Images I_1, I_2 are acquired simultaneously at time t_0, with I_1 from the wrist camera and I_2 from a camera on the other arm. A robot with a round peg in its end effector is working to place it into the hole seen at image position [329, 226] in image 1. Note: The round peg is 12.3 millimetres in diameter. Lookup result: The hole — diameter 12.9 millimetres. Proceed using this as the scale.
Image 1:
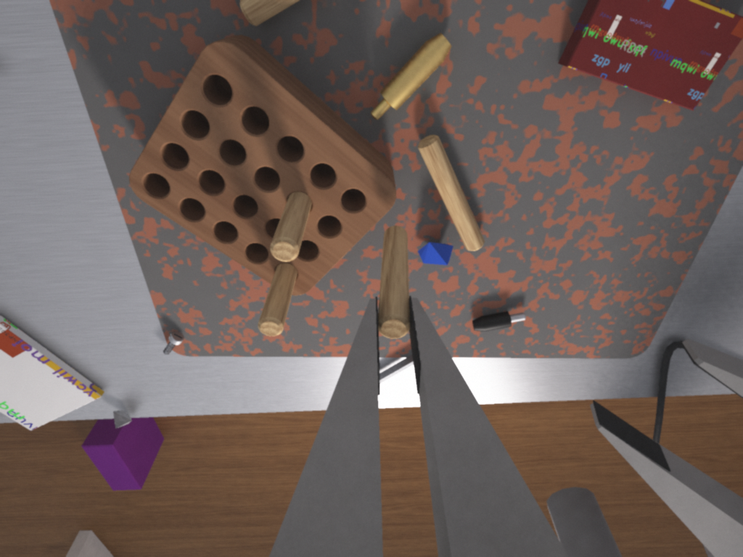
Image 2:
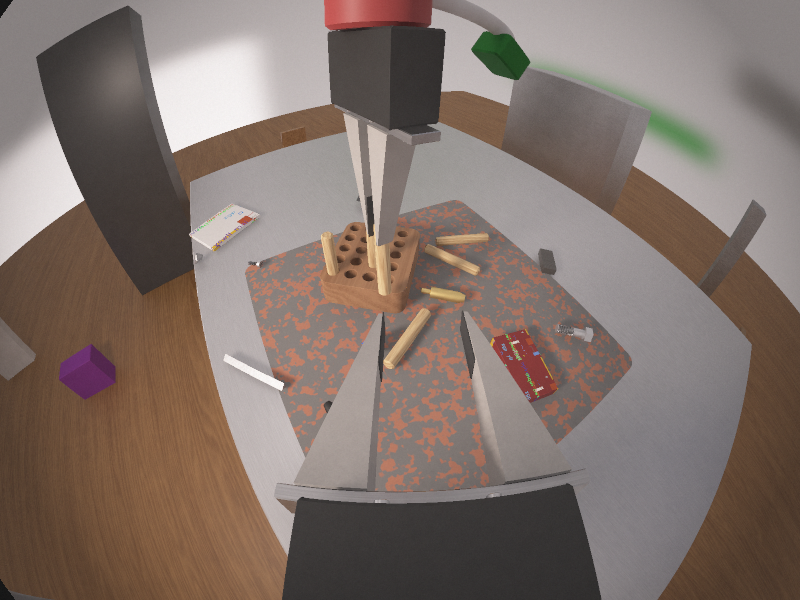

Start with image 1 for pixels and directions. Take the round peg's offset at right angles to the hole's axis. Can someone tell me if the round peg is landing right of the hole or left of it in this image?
It's landing right of it.

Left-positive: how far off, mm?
-35.2 mm

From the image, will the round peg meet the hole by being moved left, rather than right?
Yes

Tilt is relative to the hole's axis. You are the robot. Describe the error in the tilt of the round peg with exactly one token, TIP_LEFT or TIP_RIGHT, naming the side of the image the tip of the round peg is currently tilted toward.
TIP_RIGHT
